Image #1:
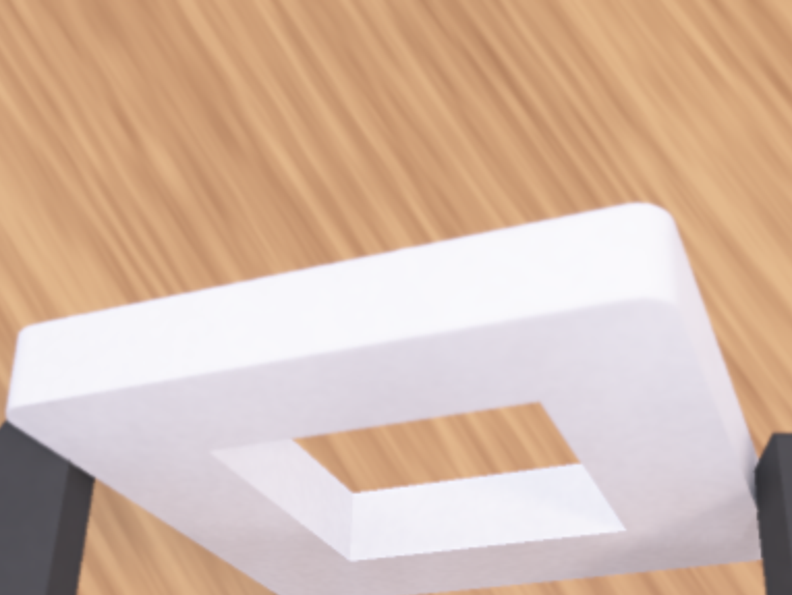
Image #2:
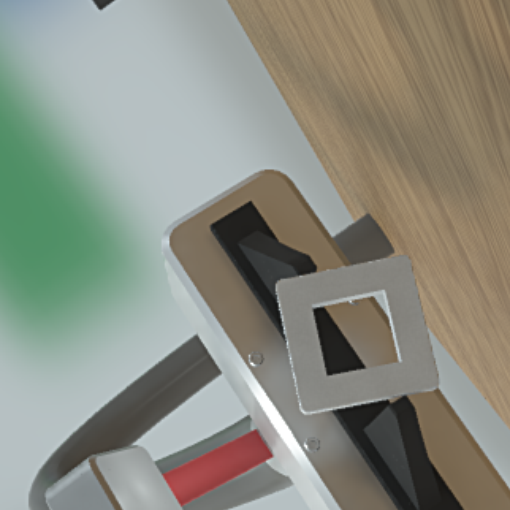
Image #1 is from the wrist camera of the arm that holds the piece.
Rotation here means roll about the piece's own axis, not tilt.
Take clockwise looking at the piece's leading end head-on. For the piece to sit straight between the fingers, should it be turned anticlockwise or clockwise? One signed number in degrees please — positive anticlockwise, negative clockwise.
22

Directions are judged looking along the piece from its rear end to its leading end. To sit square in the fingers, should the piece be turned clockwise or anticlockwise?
clockwise
